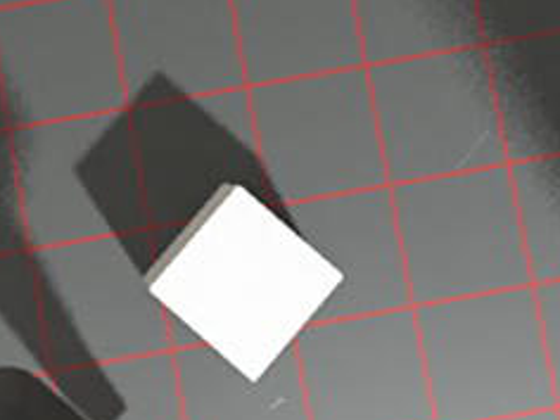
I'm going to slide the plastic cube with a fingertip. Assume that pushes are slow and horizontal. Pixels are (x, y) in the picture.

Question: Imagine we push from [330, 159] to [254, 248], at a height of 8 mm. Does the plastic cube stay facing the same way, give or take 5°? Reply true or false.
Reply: true
